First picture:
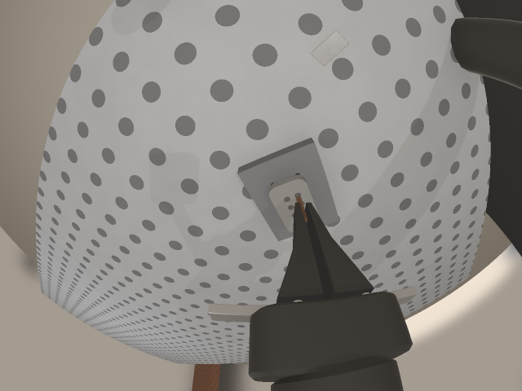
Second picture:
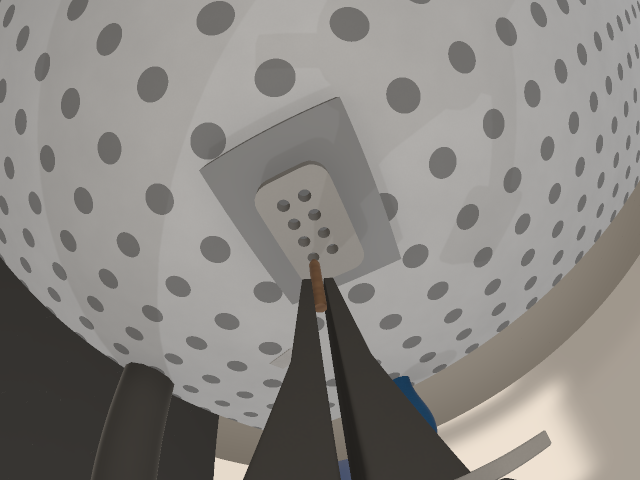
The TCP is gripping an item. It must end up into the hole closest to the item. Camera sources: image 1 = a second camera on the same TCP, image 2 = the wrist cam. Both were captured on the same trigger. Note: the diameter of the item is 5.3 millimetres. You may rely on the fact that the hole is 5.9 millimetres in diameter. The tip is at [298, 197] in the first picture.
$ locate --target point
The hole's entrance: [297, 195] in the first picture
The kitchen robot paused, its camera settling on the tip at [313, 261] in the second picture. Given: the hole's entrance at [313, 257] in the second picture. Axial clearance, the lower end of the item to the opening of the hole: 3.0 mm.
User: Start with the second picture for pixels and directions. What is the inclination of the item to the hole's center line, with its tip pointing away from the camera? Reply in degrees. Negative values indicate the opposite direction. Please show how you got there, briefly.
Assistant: If it were straight, the item would be seen about 35° from end-on
It's seen about 36° from end-on
Its back end leans 36 - 35 = 1° away from the camera, so its tip points towards the camera
Answer: -1

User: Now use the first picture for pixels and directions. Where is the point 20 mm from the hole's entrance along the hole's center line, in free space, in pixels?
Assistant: [301, 209]

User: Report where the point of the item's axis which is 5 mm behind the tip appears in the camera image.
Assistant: [299, 200]

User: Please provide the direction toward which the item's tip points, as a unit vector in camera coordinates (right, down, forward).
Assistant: [0.00, -0.57, 0.82]

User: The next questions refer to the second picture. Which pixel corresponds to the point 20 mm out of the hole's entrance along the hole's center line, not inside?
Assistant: [317, 283]

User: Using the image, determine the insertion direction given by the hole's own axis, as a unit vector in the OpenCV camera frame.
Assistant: [-0.10, -0.51, 0.86]

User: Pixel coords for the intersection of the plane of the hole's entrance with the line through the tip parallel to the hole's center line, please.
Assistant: [313, 257]

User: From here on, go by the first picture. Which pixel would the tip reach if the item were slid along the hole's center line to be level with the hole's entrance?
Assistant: [297, 195]

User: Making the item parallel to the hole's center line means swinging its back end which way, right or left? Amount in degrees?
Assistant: 0 degrees
